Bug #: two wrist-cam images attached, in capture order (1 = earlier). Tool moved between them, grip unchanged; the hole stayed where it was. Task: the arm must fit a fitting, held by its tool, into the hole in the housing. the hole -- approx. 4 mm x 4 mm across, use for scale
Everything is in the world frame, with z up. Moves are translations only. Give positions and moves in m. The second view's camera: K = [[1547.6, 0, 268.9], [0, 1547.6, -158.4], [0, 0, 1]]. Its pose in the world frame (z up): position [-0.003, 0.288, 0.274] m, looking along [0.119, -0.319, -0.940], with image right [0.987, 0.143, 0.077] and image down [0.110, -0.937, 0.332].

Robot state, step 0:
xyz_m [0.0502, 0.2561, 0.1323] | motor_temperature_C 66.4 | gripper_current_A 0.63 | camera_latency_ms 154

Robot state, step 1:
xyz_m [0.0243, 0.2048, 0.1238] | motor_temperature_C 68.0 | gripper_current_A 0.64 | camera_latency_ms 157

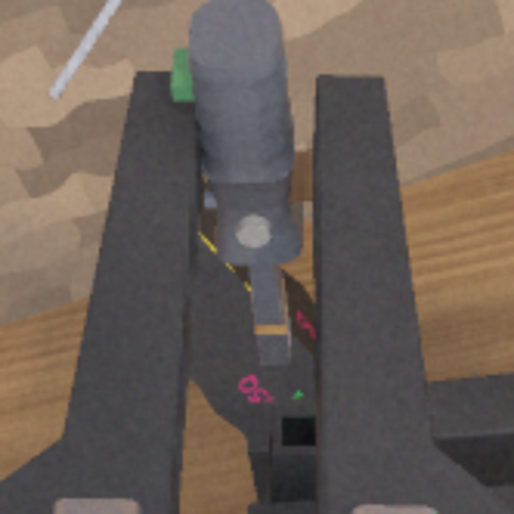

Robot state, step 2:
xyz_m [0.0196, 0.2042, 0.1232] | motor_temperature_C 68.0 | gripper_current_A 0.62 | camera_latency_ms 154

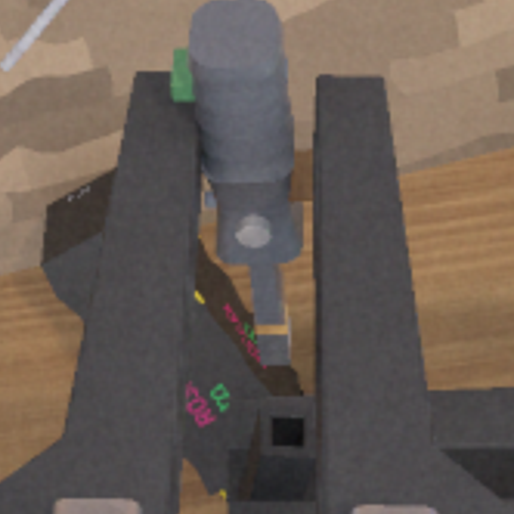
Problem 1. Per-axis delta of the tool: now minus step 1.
[-0.0047, -0.0006, -0.0006]
